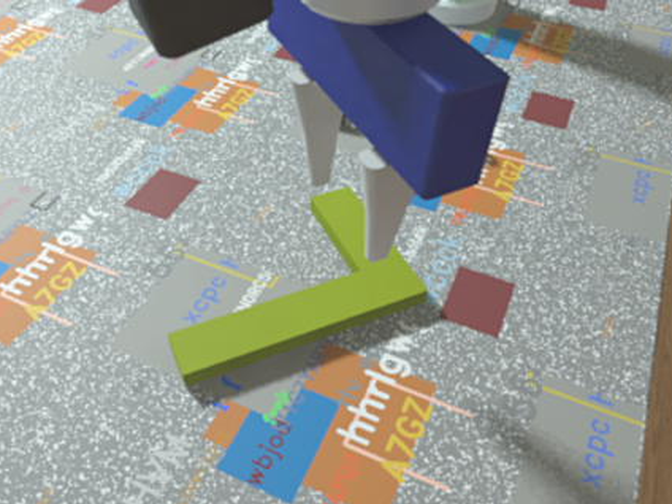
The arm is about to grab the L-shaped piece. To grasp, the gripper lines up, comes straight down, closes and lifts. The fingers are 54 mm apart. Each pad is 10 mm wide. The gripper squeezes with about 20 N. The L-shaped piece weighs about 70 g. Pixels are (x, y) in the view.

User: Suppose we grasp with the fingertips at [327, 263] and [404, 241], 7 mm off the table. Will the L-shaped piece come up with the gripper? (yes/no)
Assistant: yes
